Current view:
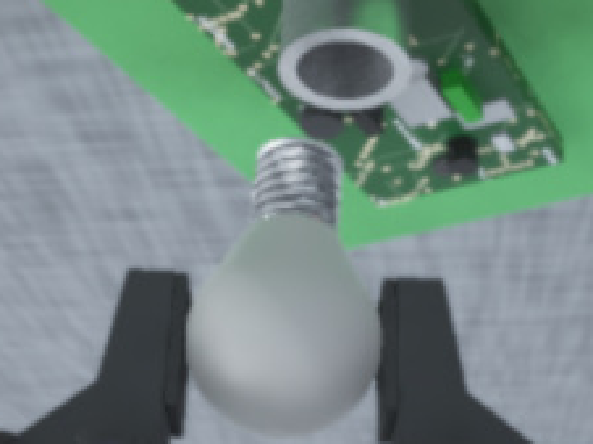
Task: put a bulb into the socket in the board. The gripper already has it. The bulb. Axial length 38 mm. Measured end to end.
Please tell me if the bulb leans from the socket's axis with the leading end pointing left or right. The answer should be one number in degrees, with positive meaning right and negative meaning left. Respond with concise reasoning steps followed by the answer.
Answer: Leading end at (300, 159)
30 mm back along its center line: (281, 368)
If it were straight, that would be at (289, 370)
The difference has a component of 8.1 px left
At about 8.28 px/mm, that's 8.1 / 8.28 = 1.0 mm
Its rear end leans asin(1.0 / 30) = 2° that way, so its leading end points right
=> 2

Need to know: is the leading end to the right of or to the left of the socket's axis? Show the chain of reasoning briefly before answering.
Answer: Leading end at (300, 159), socket at (344, 71)
Gap along the axis ≈ 11.8 mm
Pushed straight in, it lands at (303, 89)
Its miss has a component of 40.3 px left
Scale that way ≈ 7.23 px/mm
Offset = 40.3 / 7.23 = 5.6 mm
=> Left

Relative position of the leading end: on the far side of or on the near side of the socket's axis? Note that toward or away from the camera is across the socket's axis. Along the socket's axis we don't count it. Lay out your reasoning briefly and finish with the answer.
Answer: Leading end at (300, 159), socket at (344, 71)
Gap along the axis ≈ 11.8 mm
Pushed straight in, it lands at (303, 89)
Its miss has a component of 19.7 px to the far side
Scale that way ≈ 4.33 px/mm
Offset = 19.7 / 4.33 = 4.5 mm
=> Far side

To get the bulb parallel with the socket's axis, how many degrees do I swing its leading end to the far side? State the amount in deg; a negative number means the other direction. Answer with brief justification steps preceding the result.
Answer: Leading end at (300, 159)
30 mm back along its center line: (281, 368)
If it were straight, that would be at (289, 370)
The difference has a component of 1.3 px to the near side
At about 2.94 px/mm, that's 1.3 / 2.94 = 0.4 mm
Its rear end leans asin(0.4 / 30) = 1° that way, so its leading end points to the far side
=> -1
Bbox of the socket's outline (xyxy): [296, 40, 394, 99]
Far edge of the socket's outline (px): (343, 99)
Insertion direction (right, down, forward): [0.04, -0.89, 0.46]
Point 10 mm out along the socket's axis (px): (343, 131)
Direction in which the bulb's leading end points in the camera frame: [0.07, -0.88, 0.47]
